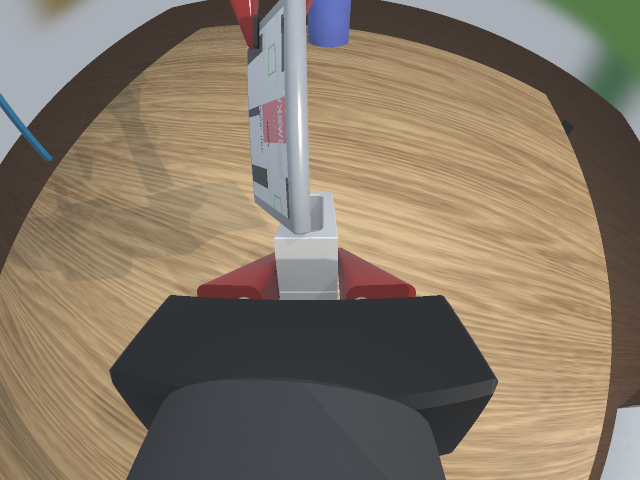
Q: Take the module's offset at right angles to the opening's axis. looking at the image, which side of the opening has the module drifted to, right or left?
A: left
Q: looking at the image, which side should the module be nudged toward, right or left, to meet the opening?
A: right
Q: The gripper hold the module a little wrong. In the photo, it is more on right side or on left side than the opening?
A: Left side
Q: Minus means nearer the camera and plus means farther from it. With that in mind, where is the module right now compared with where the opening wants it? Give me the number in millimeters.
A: -12 mm
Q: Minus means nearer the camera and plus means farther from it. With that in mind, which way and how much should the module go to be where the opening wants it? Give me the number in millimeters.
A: +12 mm
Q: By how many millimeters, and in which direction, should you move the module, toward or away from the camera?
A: 12 mm away from the camera
